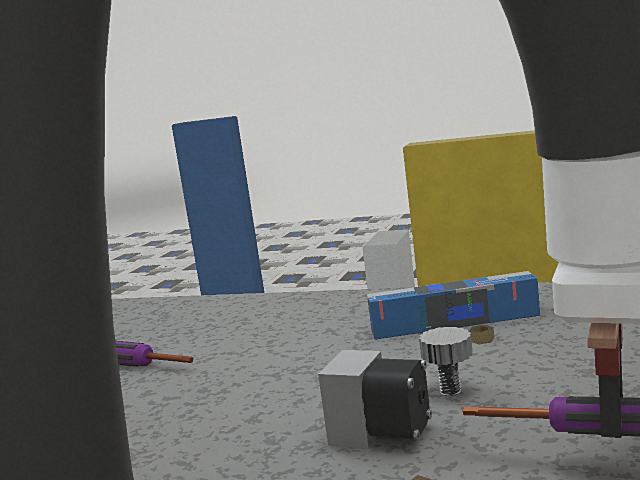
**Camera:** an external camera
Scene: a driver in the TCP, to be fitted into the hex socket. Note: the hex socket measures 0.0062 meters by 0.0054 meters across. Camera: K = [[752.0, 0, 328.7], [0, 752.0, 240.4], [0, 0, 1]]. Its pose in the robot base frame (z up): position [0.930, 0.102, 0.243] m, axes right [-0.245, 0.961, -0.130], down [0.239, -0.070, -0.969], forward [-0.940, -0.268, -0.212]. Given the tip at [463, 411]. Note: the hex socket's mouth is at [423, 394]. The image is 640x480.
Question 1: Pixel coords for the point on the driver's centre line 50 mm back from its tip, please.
[545, 413]
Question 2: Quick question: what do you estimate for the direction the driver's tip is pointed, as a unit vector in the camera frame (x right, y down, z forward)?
[-0.90, 0.07, 0.44]
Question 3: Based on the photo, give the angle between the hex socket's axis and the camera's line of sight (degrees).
73°
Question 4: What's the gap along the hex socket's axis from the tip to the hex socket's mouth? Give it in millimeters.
32.4 mm
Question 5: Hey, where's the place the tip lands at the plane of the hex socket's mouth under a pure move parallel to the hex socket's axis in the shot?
[414, 408]
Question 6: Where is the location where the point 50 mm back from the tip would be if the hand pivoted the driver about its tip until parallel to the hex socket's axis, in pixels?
[545, 416]
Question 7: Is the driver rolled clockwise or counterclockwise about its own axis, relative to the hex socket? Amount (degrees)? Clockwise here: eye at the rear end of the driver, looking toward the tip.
Can't tell exactly from this view: probably between 23° clockwise and 25° counterclockwise. A closer look or another angle would help.
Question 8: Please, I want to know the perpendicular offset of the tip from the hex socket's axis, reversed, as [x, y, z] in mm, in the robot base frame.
[-21.6, 3.4, -1.0]
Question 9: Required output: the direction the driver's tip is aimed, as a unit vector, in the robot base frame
[-0.17, -0.98, -0.04]
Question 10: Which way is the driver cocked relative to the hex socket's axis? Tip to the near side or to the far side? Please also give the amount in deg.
Far side, 2°
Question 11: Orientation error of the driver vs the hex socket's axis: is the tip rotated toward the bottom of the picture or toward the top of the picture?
Down
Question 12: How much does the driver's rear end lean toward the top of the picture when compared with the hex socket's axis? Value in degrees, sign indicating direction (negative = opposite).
2
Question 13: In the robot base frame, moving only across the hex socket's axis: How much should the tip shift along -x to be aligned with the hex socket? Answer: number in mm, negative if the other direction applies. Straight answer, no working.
21.6
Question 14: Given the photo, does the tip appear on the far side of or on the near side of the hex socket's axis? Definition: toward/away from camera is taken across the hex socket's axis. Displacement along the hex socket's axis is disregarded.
Near side
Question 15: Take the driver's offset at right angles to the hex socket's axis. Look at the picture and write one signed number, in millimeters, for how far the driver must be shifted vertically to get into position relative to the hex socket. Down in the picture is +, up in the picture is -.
-8.7 mm
